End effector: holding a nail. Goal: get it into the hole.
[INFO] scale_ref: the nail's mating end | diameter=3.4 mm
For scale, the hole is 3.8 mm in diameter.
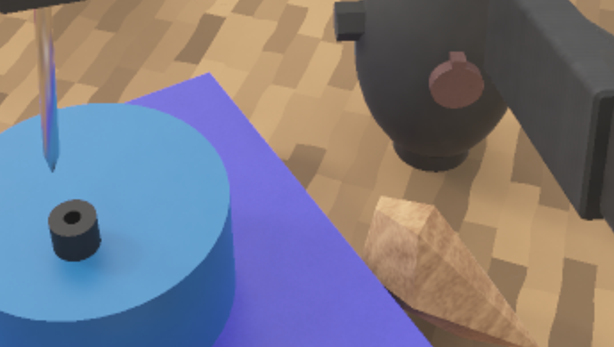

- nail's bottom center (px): (52, 171)
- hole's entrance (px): (72, 217)
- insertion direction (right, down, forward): [0.07, 0.85, 0.52]
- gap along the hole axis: 12 mm
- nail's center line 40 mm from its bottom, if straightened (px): (22, 15)
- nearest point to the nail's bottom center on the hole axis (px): (64, 177)
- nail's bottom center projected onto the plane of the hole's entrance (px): (60, 211)
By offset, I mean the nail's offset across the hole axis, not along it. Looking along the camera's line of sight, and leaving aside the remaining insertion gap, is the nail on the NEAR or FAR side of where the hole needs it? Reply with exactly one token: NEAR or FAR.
FAR
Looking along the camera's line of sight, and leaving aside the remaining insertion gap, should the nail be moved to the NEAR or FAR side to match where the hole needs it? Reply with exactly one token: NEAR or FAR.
NEAR
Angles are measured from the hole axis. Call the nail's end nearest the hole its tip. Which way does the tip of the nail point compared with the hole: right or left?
Left
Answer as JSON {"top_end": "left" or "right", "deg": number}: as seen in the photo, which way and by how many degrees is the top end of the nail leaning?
{"top_end": "right", "deg": 5}
